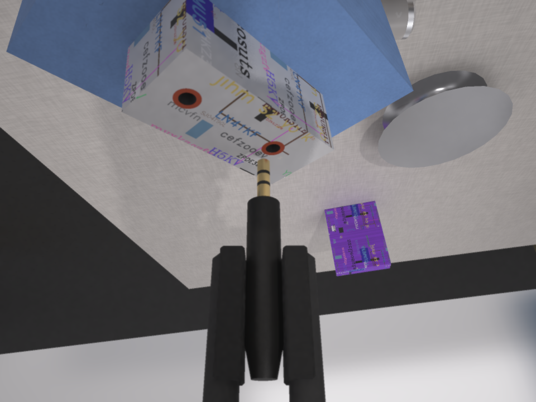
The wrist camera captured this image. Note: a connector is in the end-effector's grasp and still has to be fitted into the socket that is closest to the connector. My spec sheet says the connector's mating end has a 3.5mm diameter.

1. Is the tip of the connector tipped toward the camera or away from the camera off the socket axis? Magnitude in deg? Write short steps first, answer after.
If it were straight, the connector would be seen about 56° from end-on
It's seen about 53° from end-on
Its tail end leans 56 - 53 = 3° toward the camera, so its tip points away from the camera
So: 3° away
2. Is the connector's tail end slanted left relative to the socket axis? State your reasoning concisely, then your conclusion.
Tip at x=263, y=160
50 mm back along its center line: x=264, y=349
If it were straight, that would be at x=284, y=350
The difference has a component of 19.6 px left
At about 4.62 px/mm, that's 19.6 / 4.62 = 4.2 mm
Its tail end leans asin(4.2 / 50) = 5° that way, so its tip points right
So: yes
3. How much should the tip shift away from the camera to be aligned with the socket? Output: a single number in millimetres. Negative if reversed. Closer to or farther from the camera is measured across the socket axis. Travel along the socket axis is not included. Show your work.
Tip at x=263, y=160, socket at x=273, y=148
Gap along the axis ≈ 2.4 mm
Pushed straight in, it lands at x=262, y=154
Its miss has a component of 4.4 px away from the camera
Scale that way ≈ 2.08 px/mm
Offset = 4.4 / 2.08 = 2.1 mm
So: -2.1
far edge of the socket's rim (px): x=273, y=152
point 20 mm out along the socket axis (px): x=281, y=212
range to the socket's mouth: 10.7 cm
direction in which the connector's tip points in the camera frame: [-0.01, -0.86, 0.50]
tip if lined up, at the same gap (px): x=273, y=155
